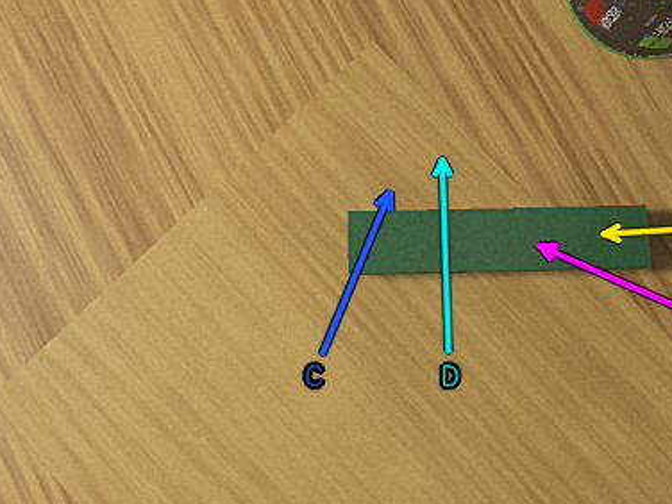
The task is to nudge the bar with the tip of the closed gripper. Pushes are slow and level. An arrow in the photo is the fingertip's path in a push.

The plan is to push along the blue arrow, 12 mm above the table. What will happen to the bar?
It slides, and turns clockwise by about 30° (seen from above).
